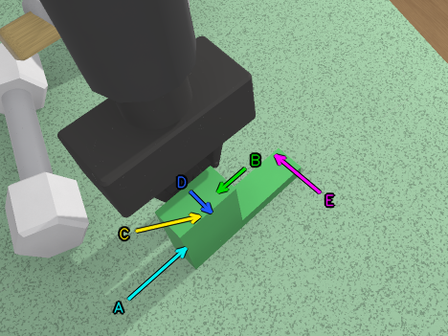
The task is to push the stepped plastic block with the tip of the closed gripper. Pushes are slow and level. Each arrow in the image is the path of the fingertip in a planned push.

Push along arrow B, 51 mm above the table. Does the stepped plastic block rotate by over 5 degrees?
No
